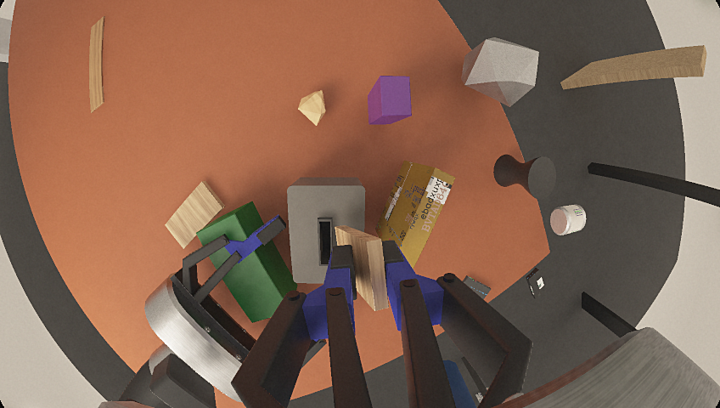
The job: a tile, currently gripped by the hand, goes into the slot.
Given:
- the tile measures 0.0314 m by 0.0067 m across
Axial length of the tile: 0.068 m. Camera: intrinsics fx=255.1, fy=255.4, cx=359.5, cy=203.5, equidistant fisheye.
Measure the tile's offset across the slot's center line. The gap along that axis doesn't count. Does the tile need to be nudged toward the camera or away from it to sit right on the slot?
Toward it
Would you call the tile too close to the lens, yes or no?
No
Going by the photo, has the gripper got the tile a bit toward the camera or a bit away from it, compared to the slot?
A bit away from the camera, 1 mm.
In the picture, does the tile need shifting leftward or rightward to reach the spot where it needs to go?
It needs shifting leftward.
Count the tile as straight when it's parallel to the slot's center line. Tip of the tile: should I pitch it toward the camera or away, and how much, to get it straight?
Toward, 13°
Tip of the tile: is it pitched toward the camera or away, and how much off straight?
Away, 13°
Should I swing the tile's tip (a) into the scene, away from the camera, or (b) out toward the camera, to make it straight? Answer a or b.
b
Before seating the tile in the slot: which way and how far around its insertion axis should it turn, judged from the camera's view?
clockwise 6°
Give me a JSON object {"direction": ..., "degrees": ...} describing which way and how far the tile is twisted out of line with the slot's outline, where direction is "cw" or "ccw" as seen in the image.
{"direction": "ccw", "degrees": 6}
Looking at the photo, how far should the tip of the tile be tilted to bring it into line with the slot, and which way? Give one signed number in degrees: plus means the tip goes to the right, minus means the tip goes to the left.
11°
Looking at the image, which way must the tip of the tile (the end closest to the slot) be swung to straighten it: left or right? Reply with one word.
right
